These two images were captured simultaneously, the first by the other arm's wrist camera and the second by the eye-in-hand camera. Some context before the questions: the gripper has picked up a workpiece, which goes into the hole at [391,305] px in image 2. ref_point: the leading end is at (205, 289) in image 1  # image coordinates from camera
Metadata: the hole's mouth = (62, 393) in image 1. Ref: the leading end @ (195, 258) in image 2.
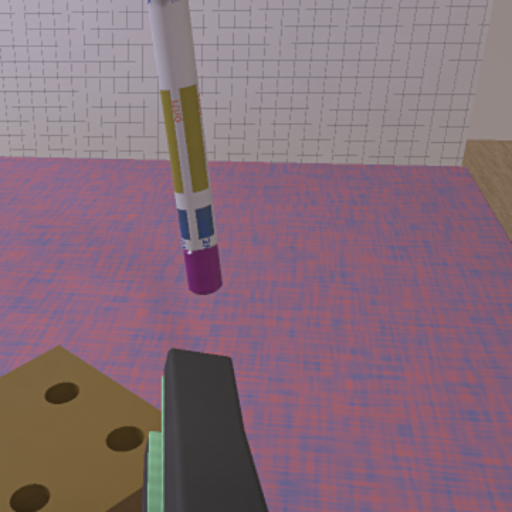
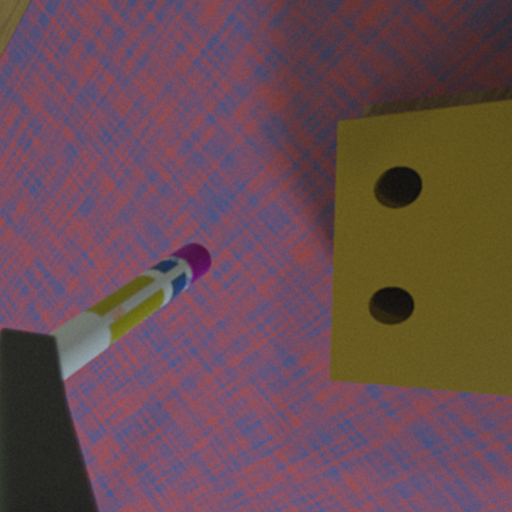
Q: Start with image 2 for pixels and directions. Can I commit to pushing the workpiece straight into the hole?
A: No. Tilt the workpiece's rear end 3 deg to the right and 7 deg toward the top of the picture, pivoting on its leading end. Shift the workpiece 40.9 mm to the right and 8.4 mm toward the bottom of the picture. Then guide it straight in.
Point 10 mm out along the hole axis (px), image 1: (53, 361)
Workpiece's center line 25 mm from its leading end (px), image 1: (193, 192)
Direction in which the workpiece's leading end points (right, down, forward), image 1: [0.18, 0.86, 0.48]
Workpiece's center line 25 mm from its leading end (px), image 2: (148, 292)
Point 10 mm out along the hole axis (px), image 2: (384, 316)
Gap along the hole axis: 17.2 mm
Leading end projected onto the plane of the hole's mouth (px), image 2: (219, 246)
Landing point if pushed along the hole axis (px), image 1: (212, 346)
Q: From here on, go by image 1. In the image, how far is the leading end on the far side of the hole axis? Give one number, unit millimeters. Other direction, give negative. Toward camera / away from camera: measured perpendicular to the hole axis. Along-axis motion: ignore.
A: 8.6
